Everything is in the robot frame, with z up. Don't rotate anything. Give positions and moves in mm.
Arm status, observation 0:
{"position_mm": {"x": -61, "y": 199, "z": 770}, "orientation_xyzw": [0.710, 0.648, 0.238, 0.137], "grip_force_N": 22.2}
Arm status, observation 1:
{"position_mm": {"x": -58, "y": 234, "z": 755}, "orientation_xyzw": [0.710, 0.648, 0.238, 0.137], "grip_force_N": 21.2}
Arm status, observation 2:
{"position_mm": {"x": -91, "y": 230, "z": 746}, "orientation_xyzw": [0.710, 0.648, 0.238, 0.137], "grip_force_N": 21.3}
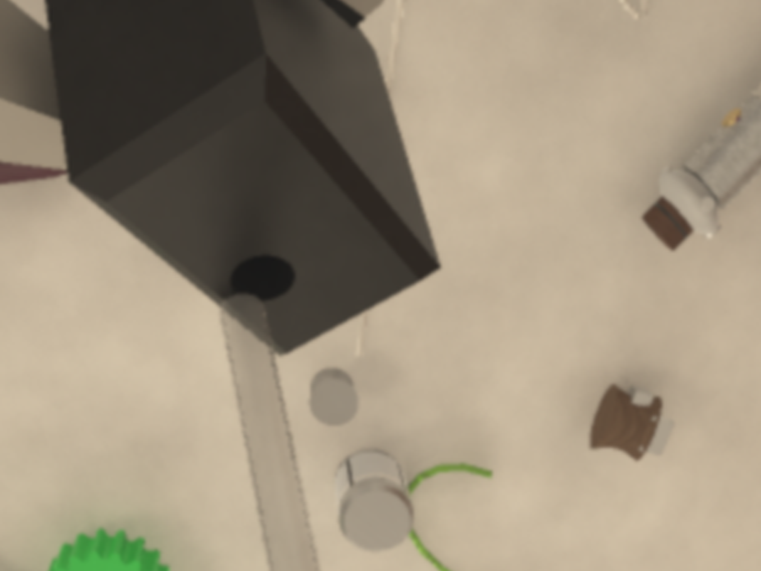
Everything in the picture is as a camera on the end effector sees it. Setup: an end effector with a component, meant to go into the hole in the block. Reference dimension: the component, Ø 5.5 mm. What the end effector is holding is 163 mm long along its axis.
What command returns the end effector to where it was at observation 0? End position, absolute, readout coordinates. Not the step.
{"x": -61, "y": 199, "z": 770}

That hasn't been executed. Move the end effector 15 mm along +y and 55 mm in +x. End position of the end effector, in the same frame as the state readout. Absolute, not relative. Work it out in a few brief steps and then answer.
Now at {"x": -91, "y": 230, "z": 746}
Move by {"x": 55, "y": 15, "z": 0}
x: -91 + 55 = -36
y: 230 + 15 = 245
z: 746 + 0 = 746
So: {"x": -36, "y": 245, "z": 746}
